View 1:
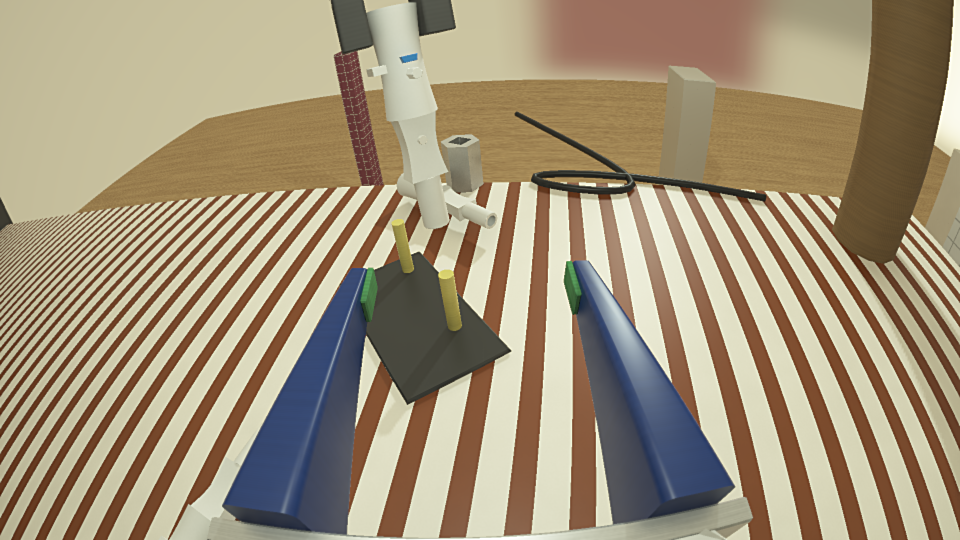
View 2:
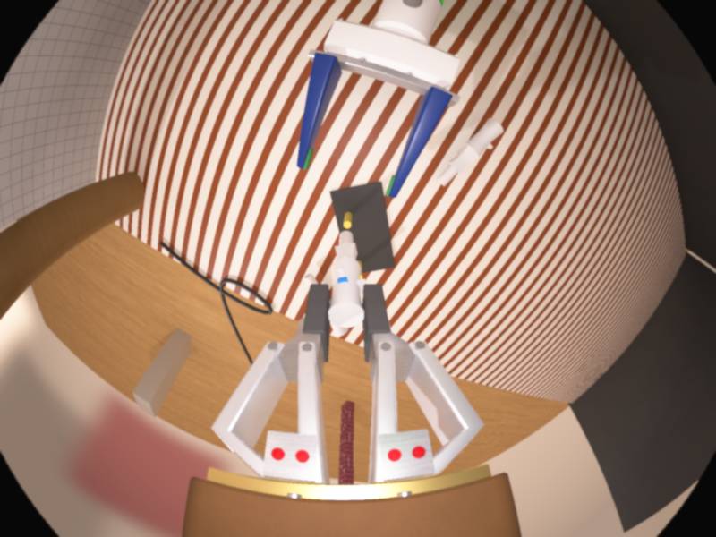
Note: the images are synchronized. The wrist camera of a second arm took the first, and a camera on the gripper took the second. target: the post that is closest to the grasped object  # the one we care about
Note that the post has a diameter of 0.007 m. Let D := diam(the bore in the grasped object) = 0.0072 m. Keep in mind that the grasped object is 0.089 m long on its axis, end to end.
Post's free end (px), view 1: [445, 274]
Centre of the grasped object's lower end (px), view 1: [436, 223]
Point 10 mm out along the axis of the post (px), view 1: [442, 256]
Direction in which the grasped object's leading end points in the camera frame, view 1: [0.17, 0.85, 0.50]
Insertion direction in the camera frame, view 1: [0.09, 0.79, 0.61]
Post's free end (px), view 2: [347, 224]
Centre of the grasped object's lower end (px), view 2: [346, 236]
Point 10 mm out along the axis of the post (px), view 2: [346, 228]
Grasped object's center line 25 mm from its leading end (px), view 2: [346, 252]
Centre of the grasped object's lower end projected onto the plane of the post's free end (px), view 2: [347, 226]
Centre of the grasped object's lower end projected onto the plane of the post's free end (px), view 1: [444, 271]
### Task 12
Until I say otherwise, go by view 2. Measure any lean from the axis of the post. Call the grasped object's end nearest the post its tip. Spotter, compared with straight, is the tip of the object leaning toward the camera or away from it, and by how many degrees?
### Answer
Toward the camera, 8°
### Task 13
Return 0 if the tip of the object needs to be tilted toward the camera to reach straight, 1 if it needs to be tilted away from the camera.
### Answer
1
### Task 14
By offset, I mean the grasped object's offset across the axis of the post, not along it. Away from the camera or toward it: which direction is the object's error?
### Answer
Away from the camera.
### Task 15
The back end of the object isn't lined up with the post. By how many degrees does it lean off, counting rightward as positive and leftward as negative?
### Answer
+3°
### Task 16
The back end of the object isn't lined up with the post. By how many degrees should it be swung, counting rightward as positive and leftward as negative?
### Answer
-3°
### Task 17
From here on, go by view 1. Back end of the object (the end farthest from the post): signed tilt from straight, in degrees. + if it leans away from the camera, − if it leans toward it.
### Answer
7°
